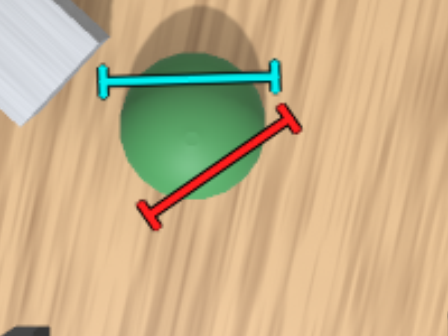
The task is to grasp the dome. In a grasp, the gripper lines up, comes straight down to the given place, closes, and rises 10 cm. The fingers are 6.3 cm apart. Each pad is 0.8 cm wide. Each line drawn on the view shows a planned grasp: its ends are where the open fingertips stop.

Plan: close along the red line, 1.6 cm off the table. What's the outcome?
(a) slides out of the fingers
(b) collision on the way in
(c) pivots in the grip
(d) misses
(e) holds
a
